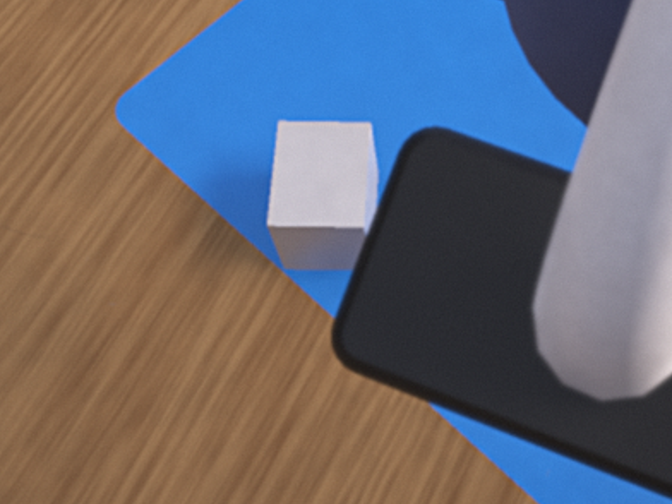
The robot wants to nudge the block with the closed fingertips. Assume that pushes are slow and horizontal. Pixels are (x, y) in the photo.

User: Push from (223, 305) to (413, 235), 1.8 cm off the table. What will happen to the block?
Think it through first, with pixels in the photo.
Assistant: In the photo, it goes mostly right.
The center of mass is at (326, 197).
The push's line passes below the center of mass.
Pushing right, below the center of mass, turns it counterclockwise.
Answer: It slides, and turns counterclockwise by about 20° (seen from above).
